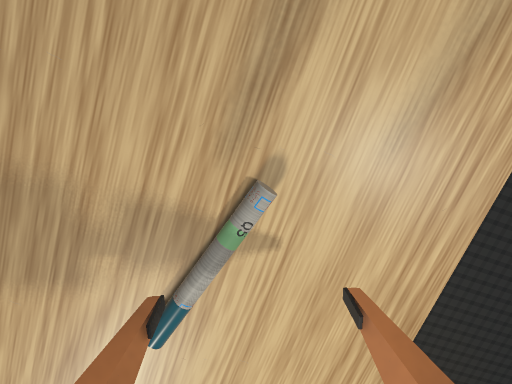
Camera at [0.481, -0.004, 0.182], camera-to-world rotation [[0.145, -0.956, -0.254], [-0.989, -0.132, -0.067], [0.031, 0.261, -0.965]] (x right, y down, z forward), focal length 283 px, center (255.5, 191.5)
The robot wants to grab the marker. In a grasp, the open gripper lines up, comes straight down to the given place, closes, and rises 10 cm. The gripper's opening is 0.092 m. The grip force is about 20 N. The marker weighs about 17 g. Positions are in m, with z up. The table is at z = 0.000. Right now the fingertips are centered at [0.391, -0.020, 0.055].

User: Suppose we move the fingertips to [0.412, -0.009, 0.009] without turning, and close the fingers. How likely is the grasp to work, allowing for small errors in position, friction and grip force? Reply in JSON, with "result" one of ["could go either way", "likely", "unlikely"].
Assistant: {"result": "could go either way"}
